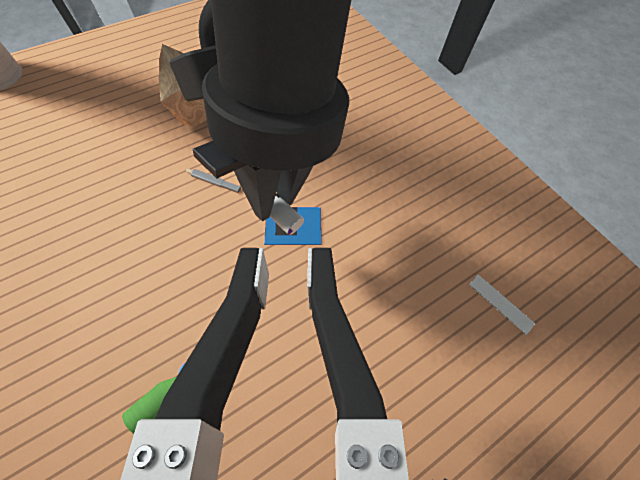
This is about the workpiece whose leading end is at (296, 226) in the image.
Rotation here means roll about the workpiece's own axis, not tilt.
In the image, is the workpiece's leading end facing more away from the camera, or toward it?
Toward
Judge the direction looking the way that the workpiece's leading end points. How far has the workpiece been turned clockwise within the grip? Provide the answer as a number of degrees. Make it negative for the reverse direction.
27.2
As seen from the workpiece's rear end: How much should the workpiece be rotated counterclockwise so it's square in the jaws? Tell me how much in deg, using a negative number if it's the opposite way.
27.2
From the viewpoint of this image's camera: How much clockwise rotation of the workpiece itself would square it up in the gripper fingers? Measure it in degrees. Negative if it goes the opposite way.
27.2
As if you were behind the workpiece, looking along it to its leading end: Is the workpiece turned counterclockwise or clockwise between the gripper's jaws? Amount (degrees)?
27.2° clockwise
